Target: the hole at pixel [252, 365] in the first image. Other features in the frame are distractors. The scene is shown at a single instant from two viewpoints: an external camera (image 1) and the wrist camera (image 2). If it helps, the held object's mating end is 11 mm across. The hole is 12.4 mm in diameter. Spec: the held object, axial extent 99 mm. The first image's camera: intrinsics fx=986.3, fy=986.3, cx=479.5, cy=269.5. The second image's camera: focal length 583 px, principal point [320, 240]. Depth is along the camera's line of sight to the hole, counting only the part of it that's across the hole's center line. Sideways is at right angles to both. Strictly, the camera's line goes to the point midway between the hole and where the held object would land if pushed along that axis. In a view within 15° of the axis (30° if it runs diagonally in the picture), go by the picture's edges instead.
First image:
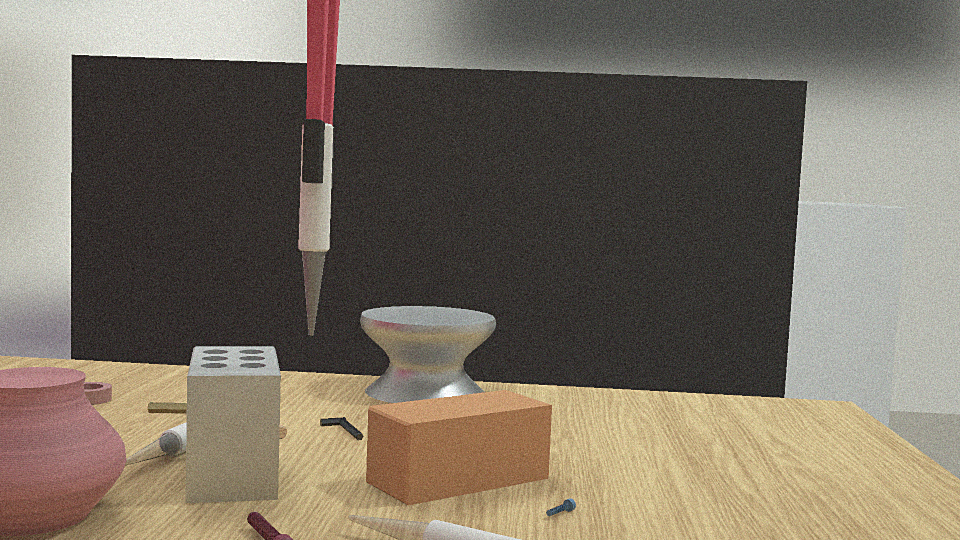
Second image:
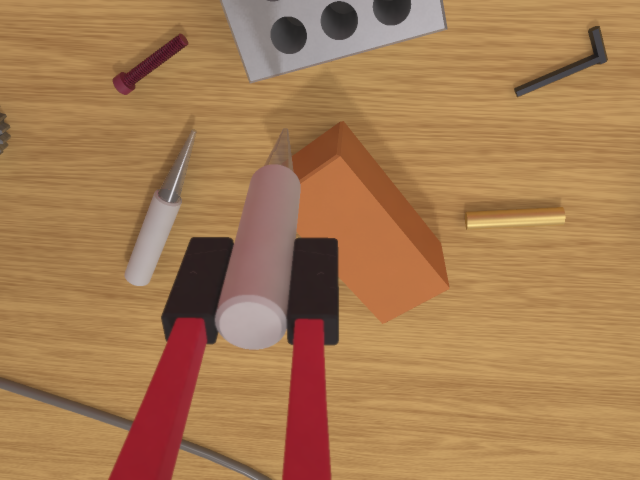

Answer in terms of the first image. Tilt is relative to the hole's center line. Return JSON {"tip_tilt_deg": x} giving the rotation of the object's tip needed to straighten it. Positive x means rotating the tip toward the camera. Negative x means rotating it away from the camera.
{"tip_tilt_deg": -2.8}

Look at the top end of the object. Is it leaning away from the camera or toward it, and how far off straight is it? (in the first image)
Away from the camera, 2.8 degrees

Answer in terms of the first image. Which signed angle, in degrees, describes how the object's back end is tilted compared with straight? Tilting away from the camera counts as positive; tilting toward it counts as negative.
+2.8°

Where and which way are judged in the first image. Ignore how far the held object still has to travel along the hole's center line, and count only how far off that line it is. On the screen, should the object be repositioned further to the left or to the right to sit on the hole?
It should be repositioned further to the left.

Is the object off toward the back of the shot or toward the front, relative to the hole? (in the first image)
Toward the front

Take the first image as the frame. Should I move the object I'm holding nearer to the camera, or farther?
I should move it farther.
